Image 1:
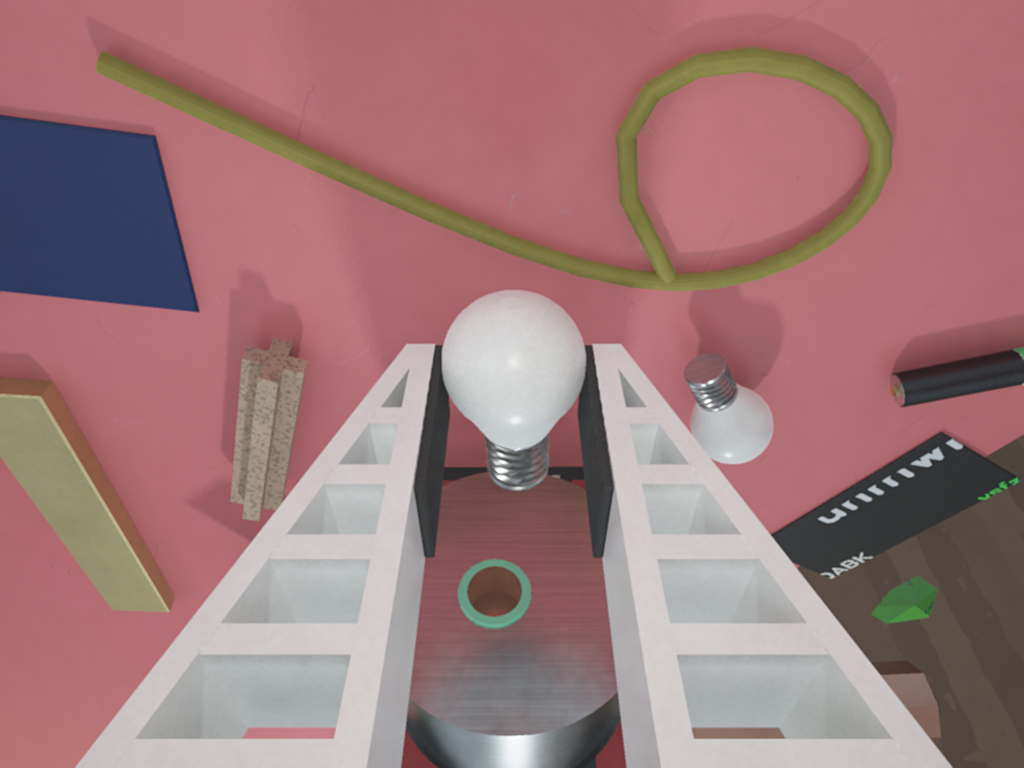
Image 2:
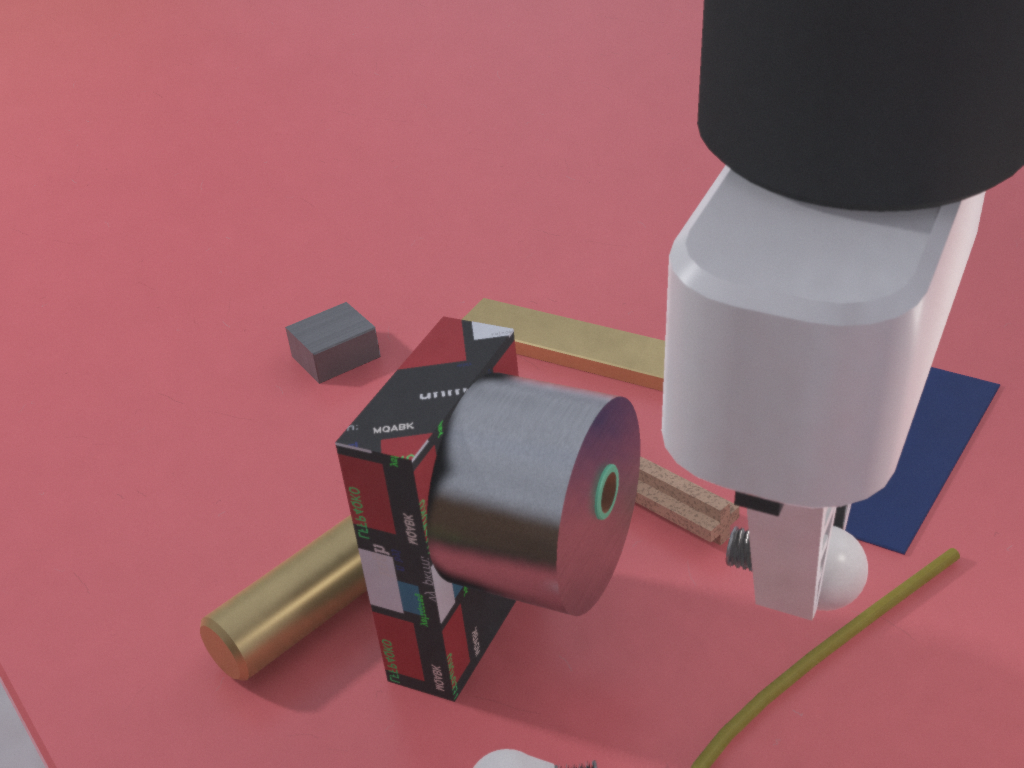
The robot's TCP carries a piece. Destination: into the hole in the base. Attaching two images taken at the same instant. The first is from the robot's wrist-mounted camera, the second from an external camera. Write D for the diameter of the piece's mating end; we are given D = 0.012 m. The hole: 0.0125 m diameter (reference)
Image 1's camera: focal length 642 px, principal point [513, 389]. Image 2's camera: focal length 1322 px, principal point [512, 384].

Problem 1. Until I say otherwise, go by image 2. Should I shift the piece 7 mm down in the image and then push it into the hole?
No. That move goes the wrong way. Swing the piece's tail end 3 degrees towards the camera, pivoting on its leading end. Shift the piece 7 mm up in the image. Then guide it straight in.
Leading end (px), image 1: [518, 467]
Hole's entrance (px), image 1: [494, 590]
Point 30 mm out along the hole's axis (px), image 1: [491, 514]
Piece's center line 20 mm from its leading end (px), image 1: [514, 390]
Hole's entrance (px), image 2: [608, 492]
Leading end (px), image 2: [730, 545]
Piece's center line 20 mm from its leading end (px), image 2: [801, 562]
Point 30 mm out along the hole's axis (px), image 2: [707, 514]
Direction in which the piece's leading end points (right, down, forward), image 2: [-0.92, -0.19, 0.34]
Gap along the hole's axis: 39 mm
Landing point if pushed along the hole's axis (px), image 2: [603, 515]
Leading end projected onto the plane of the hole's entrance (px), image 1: [517, 571]
